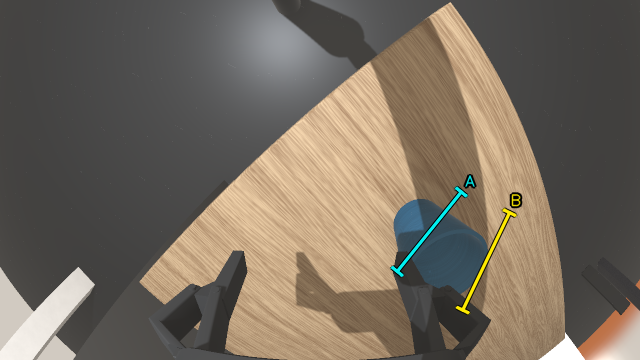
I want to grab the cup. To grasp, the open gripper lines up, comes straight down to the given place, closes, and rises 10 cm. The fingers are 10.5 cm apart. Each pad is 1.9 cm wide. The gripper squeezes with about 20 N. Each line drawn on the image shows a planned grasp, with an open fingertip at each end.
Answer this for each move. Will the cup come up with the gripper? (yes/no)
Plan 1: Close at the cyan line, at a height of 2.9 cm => yes
